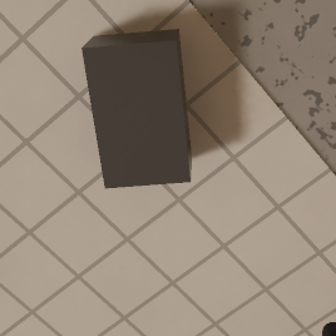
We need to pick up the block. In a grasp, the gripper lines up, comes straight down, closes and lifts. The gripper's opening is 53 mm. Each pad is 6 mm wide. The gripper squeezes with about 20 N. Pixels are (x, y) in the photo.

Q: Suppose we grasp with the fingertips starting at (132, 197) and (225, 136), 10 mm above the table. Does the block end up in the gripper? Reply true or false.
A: false
